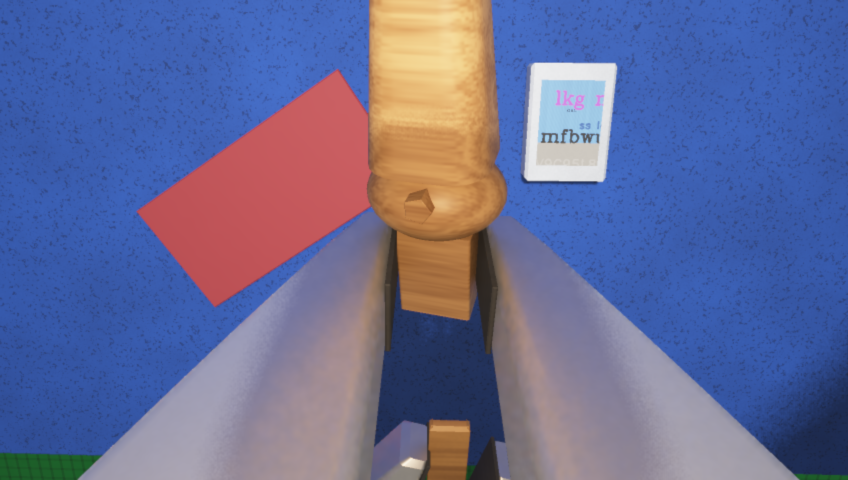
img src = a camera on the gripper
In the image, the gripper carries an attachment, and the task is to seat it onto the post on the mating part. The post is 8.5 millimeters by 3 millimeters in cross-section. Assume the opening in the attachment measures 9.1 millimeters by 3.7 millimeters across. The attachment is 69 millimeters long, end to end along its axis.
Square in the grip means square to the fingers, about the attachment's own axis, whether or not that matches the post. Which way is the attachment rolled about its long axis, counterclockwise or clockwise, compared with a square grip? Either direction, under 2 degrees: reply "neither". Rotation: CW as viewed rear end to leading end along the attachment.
clockwise

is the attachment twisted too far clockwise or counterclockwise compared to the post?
clockwise

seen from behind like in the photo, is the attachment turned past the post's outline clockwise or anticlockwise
clockwise

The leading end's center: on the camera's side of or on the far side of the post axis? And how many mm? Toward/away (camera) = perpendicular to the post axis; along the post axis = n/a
4 mm to the far side

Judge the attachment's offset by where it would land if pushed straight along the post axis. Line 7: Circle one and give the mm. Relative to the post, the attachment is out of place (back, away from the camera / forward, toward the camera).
Back, away from the camera, 4 mm

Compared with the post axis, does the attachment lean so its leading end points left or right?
right

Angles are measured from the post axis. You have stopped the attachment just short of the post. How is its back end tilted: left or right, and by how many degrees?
Left, 3°

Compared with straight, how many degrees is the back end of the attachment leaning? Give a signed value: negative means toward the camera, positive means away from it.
-8°

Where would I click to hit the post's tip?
[449, 423]

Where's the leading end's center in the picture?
[439, 302]

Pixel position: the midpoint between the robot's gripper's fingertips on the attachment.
[437, 240]

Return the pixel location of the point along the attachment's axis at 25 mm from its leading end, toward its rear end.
[436, 189]

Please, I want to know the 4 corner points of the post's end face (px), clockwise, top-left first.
[430, 418], [468, 419], [469, 428], [430, 427]

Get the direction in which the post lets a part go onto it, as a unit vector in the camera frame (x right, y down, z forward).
[-0.03, 0.88, 0.48]

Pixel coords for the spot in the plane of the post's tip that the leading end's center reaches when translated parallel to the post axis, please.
[434, 408]

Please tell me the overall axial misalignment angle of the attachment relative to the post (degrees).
9
